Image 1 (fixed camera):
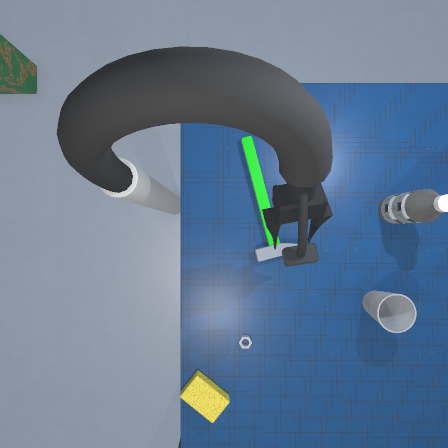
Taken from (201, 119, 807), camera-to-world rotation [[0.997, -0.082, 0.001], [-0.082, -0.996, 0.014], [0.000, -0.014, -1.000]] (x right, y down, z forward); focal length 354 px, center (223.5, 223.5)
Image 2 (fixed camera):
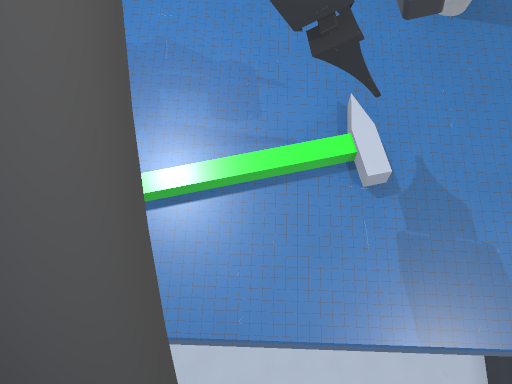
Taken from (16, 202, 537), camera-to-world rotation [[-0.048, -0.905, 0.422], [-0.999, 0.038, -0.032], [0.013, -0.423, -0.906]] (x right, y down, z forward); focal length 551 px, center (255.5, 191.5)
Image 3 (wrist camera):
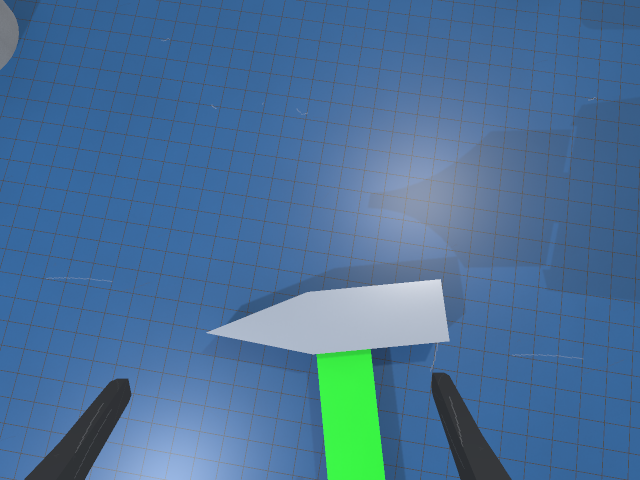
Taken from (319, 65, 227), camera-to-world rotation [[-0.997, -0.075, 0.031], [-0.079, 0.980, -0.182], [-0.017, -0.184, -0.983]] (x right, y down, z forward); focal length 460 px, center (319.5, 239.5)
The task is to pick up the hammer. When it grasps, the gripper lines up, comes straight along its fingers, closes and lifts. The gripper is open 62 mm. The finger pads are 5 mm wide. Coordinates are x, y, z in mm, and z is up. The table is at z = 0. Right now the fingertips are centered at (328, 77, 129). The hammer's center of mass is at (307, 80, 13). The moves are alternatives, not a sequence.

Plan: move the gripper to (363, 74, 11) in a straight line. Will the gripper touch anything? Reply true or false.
true

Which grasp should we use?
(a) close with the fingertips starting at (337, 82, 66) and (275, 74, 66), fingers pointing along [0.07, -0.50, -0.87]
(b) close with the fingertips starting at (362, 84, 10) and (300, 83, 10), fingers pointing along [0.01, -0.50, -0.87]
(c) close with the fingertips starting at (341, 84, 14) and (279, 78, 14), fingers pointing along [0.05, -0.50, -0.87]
(c)
